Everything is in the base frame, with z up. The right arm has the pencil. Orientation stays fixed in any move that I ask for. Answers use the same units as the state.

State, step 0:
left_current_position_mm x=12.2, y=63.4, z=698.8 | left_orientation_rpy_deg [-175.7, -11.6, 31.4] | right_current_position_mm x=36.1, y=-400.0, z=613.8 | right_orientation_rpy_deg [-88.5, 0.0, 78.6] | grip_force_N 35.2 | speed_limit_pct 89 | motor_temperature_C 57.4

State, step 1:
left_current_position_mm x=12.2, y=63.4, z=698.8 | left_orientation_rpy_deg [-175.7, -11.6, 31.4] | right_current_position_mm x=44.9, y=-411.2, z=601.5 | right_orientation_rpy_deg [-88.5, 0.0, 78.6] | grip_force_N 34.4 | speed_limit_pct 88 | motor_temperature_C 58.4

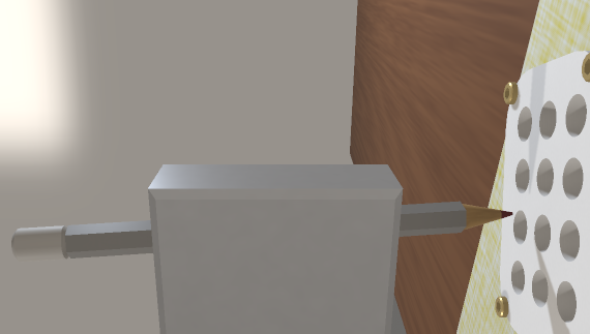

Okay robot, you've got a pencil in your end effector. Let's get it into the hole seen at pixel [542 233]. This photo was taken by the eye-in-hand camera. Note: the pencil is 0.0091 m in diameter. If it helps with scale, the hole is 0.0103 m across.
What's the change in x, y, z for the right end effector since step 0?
x=8.8, y=-11.2, z=-12.3
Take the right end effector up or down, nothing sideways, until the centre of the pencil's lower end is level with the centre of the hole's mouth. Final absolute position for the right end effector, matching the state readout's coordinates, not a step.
x=44.9, y=-411.2, z=596.8
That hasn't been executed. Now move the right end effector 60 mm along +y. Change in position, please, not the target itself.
x=0.0, y=60.0, z=0.0
